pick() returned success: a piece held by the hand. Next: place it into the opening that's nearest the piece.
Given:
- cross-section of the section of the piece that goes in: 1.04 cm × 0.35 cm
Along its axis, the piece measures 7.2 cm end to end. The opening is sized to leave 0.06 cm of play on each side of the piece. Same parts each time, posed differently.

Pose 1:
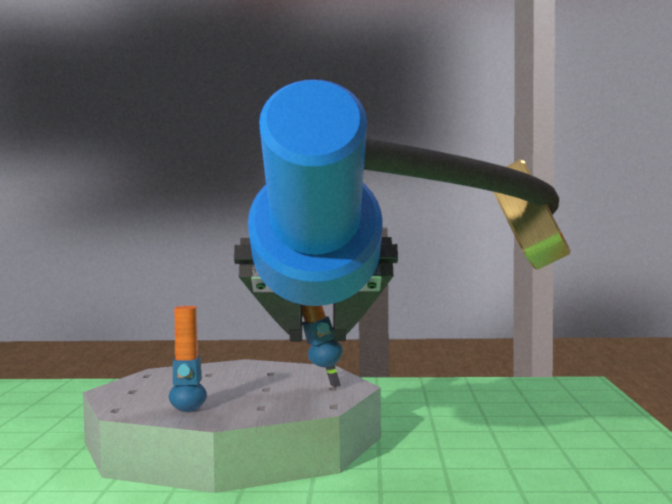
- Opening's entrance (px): (332, 388)

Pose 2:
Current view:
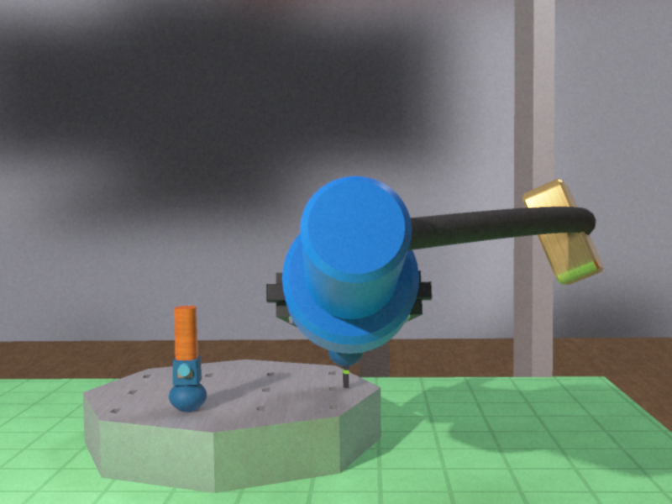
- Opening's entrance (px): (332, 388)

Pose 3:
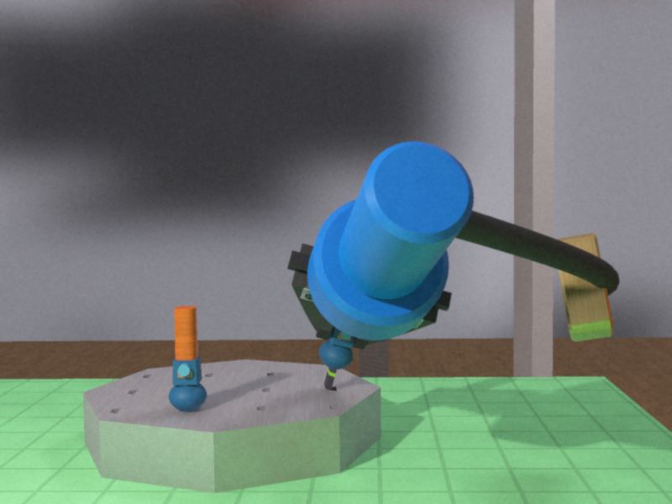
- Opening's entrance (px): (332, 388)

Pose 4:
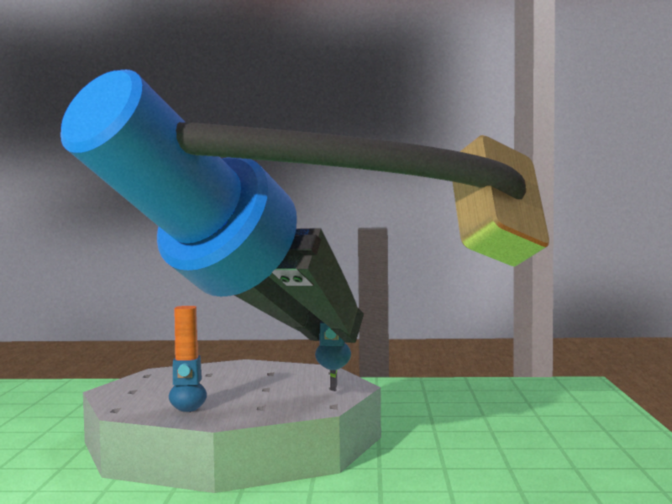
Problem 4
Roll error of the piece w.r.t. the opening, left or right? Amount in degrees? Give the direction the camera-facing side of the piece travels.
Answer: Left, 7°
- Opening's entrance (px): (332, 388)
